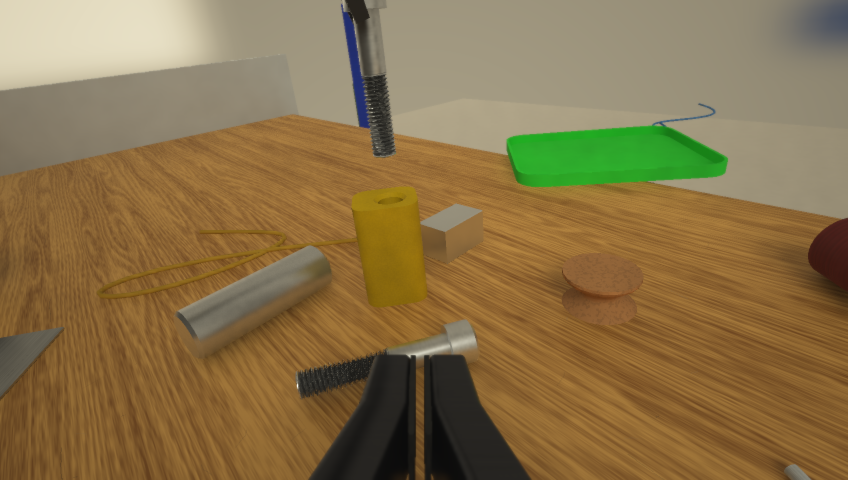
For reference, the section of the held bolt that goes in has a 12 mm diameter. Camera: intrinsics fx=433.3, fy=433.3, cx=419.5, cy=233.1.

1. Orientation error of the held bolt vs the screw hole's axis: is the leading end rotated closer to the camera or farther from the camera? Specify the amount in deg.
Closer, 0.1°
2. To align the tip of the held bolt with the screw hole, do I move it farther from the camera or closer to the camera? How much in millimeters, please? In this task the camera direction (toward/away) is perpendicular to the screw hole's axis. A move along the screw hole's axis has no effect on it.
0.0 mm
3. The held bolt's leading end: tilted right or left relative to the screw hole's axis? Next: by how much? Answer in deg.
Left, 0.1°
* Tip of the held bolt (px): (384,154)
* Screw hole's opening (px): (389,197)
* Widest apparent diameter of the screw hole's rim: 25 px
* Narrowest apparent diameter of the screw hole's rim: 9 px
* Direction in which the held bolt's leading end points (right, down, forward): [0.09, 0.90, 0.43]
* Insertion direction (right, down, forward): [0.10, 0.90, 0.43]
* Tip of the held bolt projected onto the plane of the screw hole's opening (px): (390,197)
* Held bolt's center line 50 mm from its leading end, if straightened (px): (369,44)
